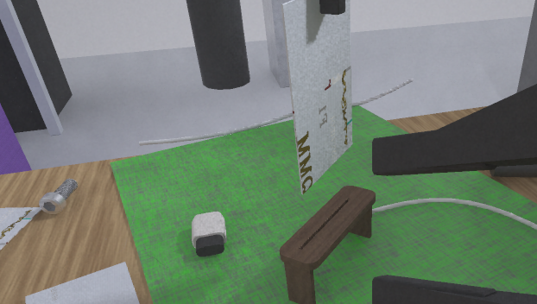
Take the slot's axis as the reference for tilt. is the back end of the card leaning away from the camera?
no
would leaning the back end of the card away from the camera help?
yes
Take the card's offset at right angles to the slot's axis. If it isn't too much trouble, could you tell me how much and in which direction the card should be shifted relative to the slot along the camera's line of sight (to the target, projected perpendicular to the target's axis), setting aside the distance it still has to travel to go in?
1.8 mm toward the camera
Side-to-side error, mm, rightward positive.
2.7 mm
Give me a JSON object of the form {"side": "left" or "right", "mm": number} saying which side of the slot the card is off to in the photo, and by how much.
{"side": "right", "mm": 2.7}
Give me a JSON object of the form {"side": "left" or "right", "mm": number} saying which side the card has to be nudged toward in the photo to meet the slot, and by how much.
{"side": "left", "mm": 2.7}
